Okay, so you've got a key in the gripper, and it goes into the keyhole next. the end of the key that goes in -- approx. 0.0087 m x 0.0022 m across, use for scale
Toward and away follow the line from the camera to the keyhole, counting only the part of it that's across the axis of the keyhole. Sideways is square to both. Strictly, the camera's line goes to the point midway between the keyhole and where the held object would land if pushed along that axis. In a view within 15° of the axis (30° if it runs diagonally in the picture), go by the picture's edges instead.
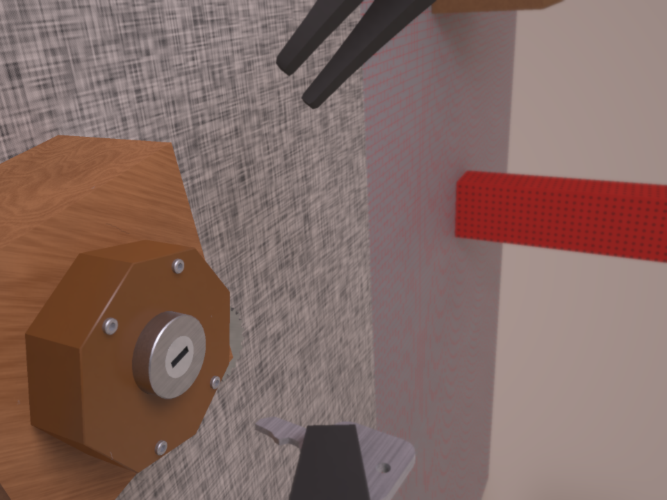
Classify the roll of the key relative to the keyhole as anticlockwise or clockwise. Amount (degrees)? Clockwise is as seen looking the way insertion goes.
13° clockwise
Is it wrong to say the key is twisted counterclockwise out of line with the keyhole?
Yes
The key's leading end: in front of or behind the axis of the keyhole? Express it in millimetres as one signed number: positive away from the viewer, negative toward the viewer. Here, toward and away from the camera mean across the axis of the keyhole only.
-9.7
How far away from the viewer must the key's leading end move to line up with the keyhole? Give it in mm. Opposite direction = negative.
9.7
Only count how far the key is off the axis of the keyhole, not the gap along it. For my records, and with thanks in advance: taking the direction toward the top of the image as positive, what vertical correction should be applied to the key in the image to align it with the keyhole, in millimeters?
+13.6 mm
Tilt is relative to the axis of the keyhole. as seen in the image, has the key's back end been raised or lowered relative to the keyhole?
it's been lowered.
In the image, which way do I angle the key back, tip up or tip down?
Tip down
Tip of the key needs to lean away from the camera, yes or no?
No
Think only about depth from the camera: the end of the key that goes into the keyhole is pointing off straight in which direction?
Away from the camera
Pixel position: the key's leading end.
(257, 424)
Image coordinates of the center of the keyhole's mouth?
(179, 356)
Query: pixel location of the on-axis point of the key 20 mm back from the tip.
(314, 446)
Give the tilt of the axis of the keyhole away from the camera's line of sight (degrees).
53
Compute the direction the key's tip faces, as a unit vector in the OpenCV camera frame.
[-0.86, -0.16, 0.49]
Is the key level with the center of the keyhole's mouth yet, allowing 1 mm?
No
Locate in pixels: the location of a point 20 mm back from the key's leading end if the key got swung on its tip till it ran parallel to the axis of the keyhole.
(317, 442)
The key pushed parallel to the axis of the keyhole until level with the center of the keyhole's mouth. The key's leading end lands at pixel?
(148, 391)
